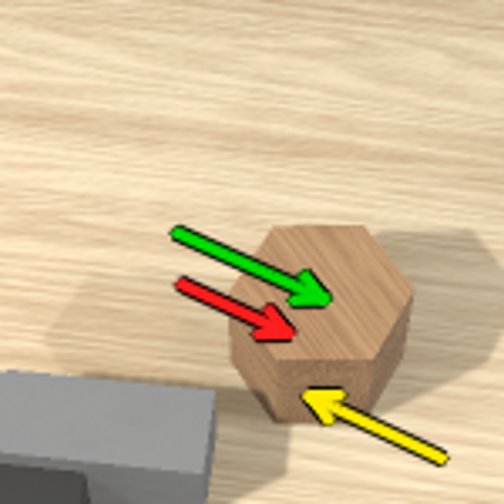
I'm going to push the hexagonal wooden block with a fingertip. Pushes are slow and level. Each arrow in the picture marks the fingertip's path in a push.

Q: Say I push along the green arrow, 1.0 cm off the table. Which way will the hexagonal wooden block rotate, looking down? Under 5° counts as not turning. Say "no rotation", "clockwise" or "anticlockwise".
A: clockwise

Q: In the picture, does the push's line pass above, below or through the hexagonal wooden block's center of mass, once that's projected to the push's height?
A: Above it

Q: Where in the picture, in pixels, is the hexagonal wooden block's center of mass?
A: [319, 326]

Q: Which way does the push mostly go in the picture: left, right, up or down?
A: right
